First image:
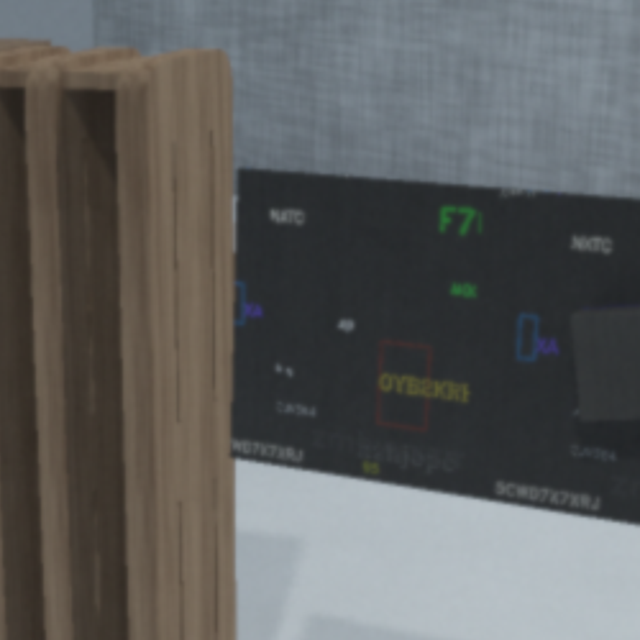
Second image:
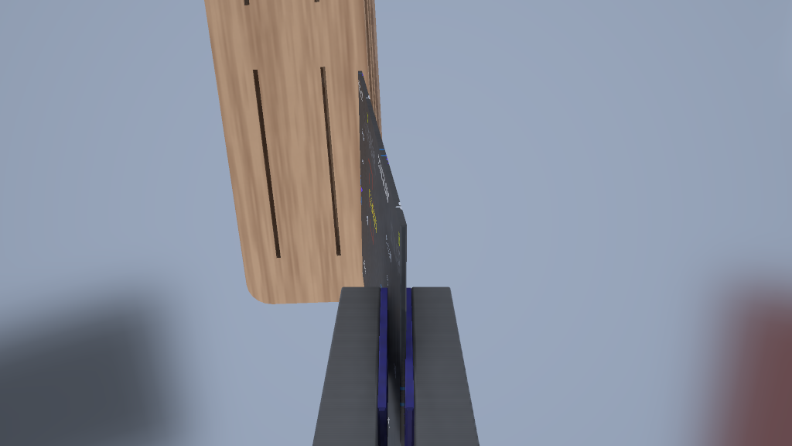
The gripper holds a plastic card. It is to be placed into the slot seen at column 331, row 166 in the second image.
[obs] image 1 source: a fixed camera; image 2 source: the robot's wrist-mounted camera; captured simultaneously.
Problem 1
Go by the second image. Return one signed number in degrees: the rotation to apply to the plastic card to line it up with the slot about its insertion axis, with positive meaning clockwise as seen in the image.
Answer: -2

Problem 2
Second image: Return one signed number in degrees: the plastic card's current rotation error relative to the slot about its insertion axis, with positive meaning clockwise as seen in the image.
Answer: 2

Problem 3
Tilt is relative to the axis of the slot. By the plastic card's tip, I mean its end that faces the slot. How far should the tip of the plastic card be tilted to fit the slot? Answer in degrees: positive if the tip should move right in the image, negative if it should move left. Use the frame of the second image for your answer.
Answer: +6°

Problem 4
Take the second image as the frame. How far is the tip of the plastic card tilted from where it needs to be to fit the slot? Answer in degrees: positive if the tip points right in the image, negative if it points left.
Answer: -6°

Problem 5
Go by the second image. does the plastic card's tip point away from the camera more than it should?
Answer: yes

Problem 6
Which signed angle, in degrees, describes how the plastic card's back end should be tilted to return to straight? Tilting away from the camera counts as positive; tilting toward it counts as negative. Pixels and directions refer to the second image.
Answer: +2°

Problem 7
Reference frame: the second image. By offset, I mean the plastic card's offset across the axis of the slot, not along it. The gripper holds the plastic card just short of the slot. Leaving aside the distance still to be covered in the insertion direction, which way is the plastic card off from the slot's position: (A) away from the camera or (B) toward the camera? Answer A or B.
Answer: B

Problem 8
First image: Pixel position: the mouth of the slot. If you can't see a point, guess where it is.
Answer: (176, 285)

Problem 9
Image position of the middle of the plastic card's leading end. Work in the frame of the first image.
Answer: (233, 315)

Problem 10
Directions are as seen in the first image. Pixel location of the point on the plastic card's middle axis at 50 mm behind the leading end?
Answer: (488, 346)

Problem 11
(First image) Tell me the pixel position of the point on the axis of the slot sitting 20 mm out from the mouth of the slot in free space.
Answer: (273, 292)

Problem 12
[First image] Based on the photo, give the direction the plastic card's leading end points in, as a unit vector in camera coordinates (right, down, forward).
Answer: [-0.84, -0.16, 0.52]

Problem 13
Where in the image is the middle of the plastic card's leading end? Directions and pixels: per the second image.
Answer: (362, 178)

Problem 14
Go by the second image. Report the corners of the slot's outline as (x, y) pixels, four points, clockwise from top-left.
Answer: (320, 71), (325, 70), (340, 252), (336, 252)

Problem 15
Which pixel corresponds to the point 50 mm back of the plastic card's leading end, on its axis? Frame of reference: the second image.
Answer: (380, 275)

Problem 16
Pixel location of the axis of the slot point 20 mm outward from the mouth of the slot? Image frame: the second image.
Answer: (324, 196)

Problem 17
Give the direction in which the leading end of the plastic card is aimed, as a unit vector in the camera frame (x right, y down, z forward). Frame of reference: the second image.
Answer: [-0.11, -0.42, 0.90]

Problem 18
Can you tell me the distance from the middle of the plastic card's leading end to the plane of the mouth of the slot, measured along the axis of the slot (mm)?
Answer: 16 mm

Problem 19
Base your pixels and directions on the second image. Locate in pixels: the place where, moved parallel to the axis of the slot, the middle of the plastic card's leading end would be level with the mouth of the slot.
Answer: (364, 155)

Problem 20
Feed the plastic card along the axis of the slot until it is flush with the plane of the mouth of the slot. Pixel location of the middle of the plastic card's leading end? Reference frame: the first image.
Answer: (155, 309)
